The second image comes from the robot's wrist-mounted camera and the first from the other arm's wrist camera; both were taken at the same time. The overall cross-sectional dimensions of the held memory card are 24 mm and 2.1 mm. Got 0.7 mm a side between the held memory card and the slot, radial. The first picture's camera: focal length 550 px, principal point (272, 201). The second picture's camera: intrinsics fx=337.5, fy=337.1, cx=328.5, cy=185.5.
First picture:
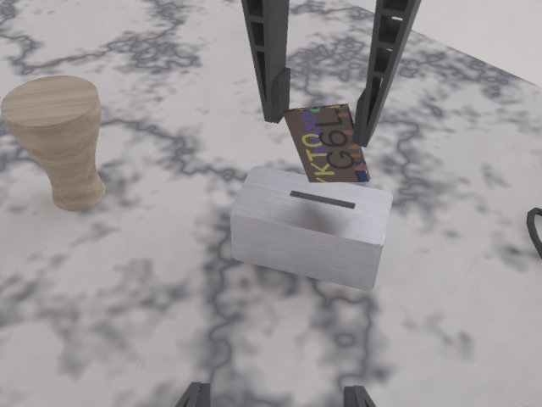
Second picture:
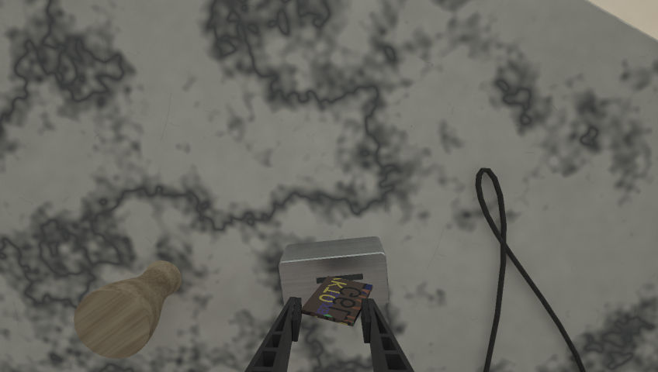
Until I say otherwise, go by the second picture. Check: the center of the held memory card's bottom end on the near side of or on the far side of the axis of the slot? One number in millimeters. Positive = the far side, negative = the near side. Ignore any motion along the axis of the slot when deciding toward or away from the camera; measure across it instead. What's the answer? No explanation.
-2.3
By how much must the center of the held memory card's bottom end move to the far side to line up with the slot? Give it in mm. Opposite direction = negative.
+2.3
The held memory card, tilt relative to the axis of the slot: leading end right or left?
Right
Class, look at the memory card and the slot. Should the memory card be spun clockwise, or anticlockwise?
anticlockwise
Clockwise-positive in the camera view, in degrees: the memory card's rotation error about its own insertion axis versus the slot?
7°
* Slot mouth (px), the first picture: (322, 199)
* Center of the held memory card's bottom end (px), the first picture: (339, 181)
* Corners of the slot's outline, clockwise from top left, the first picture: (291, 190), (355, 203), (354, 209), (289, 195)
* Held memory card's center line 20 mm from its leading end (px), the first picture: (324, 136)
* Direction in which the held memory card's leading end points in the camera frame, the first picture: [0.34, 0.75, 0.56]
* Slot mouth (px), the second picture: (339, 278)
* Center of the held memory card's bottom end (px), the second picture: (349, 282)
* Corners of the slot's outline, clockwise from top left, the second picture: (315, 277), (362, 273), (363, 279), (316, 283)
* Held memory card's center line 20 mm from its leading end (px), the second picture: (335, 302)
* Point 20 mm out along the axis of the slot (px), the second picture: (340, 297)
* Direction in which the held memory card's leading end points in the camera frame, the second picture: [0.37, -0.22, 0.90]
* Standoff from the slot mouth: 9.0 mm
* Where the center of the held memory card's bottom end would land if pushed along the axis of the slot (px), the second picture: (349, 274)
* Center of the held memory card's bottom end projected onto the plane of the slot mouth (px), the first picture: (337, 198)
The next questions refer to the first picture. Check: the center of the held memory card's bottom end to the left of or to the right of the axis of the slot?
Right
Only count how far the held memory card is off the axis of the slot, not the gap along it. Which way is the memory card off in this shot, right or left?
It's off to the right.
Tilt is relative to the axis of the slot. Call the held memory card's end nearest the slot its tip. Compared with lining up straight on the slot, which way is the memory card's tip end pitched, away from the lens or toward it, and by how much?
Toward the lens, 3°
